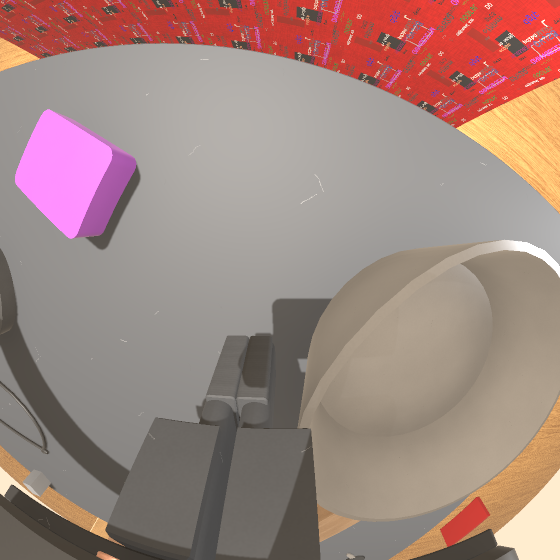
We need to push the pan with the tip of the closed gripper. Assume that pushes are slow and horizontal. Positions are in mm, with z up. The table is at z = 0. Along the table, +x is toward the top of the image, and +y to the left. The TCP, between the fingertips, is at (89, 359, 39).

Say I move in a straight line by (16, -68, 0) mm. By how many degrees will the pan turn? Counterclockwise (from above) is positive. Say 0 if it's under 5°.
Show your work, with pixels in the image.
The push goes from (251, 360) to (408, 324).
In the image, it goes mostly right.
The center of mass is at (424, 386). Projected to the push's height, it's at (434, 398).
The push's line passes above the center of mass.
Pushing right, above the center of mass, turns it clockwise.
Answer: -20
